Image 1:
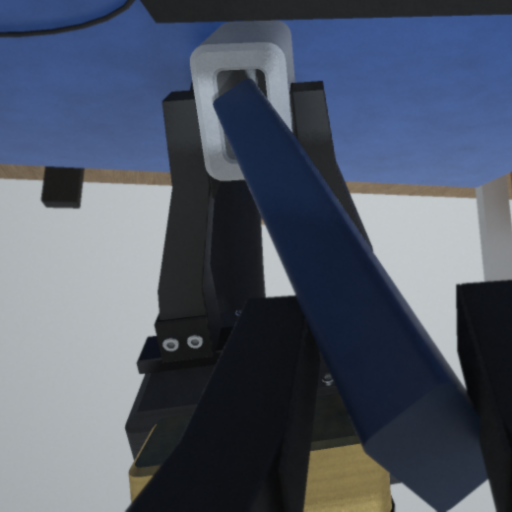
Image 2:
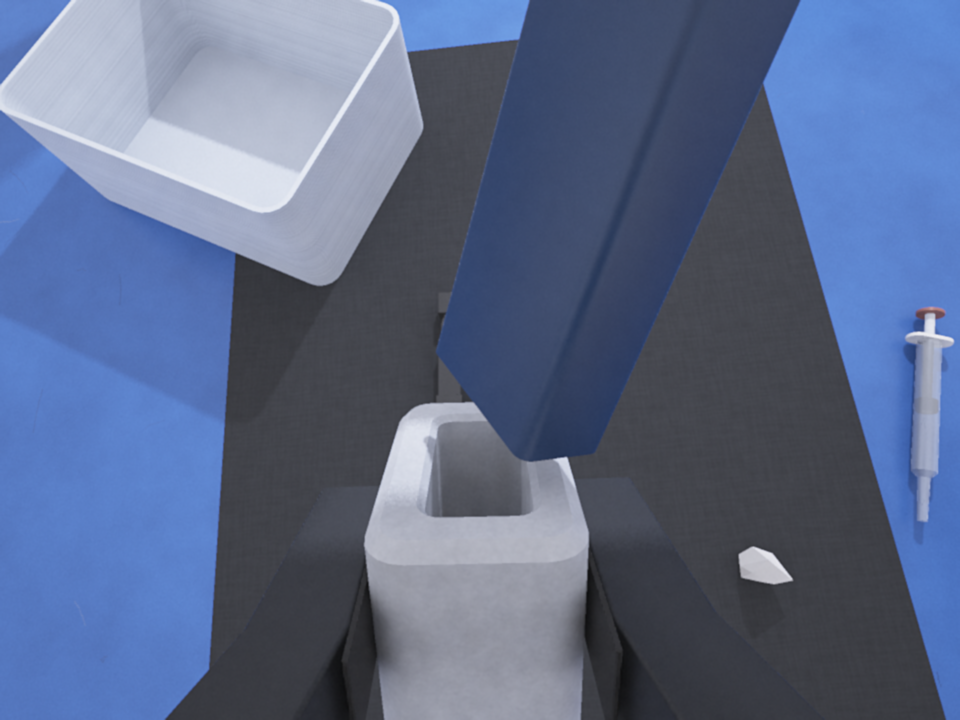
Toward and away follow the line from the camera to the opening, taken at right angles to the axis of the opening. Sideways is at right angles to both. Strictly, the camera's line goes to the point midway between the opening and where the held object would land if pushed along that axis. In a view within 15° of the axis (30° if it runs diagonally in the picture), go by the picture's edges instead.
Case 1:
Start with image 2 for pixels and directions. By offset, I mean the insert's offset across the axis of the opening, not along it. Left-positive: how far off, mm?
-4.6 mm

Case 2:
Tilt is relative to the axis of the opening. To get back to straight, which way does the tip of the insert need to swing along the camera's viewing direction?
Toward the camera

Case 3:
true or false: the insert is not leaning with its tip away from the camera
false

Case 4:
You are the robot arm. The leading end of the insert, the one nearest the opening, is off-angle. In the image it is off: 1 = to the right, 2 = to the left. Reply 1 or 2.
2

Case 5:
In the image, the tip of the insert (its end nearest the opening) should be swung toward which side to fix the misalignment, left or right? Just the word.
right

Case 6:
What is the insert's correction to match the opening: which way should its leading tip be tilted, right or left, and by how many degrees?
Right, 17 degrees

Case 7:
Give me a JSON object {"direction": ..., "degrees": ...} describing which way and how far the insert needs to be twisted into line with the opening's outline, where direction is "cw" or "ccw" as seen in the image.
{"direction": "cw", "degrees": 29}

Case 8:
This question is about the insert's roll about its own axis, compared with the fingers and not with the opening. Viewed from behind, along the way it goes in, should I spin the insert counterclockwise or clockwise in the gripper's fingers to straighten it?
clockwise

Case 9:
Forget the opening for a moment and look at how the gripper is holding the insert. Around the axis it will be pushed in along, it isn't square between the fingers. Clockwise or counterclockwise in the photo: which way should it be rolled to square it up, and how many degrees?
clockwise, 25 degrees
